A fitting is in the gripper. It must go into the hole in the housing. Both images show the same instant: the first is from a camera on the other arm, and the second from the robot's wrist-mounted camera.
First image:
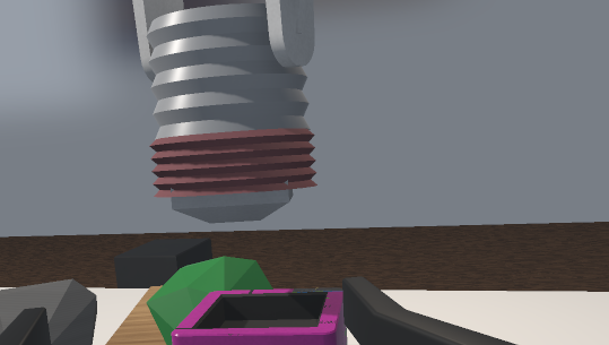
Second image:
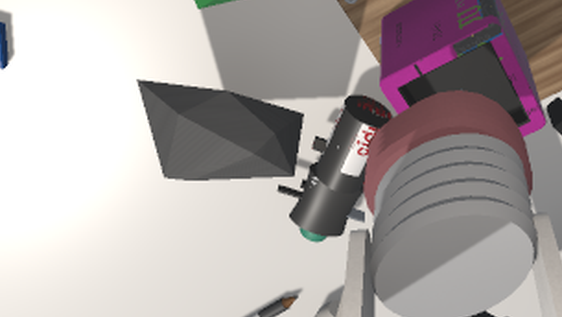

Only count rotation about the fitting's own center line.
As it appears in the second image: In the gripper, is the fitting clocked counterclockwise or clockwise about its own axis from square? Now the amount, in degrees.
Counterclockwise, 30°
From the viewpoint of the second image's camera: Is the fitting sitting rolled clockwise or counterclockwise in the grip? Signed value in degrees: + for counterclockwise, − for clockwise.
30
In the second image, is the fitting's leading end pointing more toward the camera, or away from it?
Away
